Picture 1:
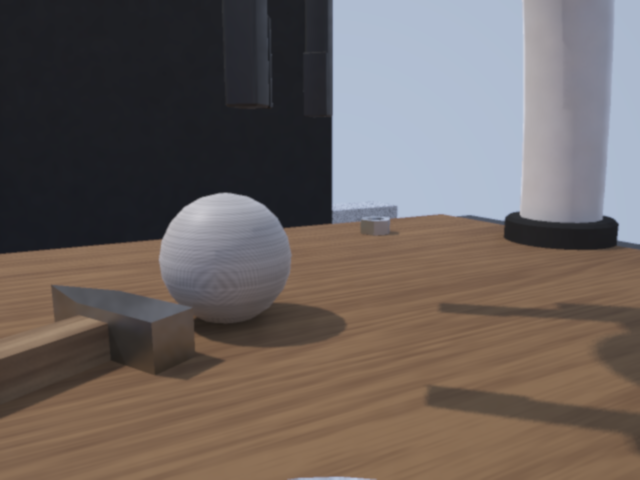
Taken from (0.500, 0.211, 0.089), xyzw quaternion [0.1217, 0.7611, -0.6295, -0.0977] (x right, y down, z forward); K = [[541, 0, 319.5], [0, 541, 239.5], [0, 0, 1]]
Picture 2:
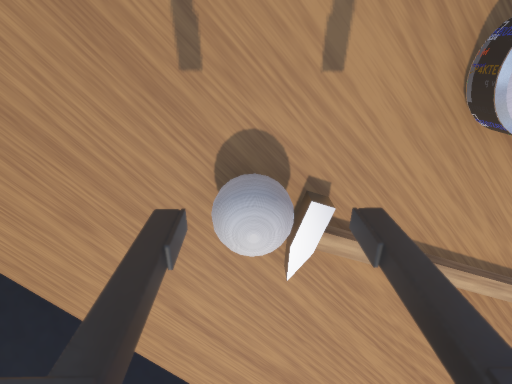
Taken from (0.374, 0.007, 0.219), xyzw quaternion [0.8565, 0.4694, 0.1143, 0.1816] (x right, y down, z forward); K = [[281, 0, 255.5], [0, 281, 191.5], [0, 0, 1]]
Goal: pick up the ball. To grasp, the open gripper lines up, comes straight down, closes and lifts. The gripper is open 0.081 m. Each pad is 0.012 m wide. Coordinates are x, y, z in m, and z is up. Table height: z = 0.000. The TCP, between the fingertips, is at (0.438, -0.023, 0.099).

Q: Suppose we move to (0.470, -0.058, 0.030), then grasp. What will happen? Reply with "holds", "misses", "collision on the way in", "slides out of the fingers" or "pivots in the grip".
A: holds
